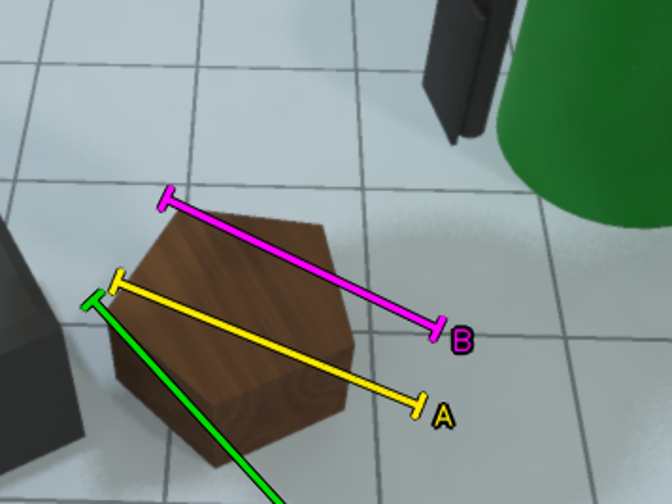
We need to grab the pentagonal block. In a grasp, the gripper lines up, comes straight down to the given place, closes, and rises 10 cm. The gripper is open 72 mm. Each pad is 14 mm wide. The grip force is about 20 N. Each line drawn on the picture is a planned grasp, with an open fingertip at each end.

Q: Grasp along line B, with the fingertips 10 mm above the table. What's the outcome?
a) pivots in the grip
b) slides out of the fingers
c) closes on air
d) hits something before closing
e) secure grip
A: b
